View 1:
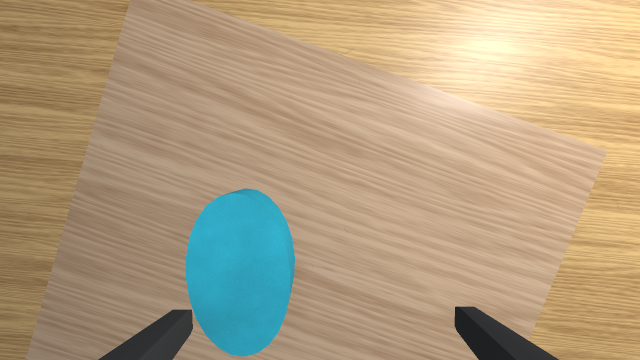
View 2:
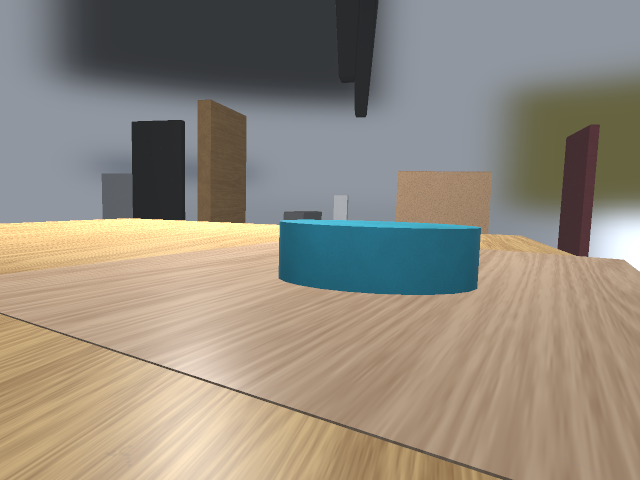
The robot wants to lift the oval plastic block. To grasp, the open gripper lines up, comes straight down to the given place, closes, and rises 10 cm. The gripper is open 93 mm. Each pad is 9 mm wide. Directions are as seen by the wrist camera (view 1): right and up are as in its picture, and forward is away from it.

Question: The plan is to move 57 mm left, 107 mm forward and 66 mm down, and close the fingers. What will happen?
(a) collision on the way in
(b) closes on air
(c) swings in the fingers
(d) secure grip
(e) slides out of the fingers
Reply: e

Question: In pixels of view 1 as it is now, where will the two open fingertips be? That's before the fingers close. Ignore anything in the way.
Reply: (187, 330) and (308, 329)

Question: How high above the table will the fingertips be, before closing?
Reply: 11 mm

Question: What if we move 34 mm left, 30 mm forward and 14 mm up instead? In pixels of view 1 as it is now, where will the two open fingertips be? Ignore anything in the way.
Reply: (151, 254) and (348, 252)

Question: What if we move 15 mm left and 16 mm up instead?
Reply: (149, 274) and (411, 271)

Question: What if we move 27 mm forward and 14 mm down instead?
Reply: (221, 316) and (423, 314)

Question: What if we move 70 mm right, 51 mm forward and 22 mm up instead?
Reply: (364, 228) and (533, 227)

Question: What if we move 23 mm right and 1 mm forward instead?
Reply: (259, 317) and (518, 315)

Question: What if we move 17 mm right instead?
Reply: (240, 319) and (503, 316)
